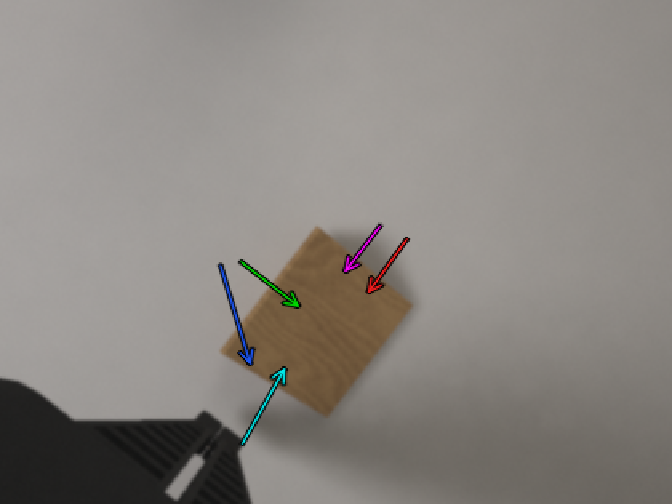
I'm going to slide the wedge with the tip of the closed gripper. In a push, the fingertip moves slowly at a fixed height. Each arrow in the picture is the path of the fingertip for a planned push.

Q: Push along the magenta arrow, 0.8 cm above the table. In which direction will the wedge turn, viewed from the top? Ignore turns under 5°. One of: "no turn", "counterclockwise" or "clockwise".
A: no turn
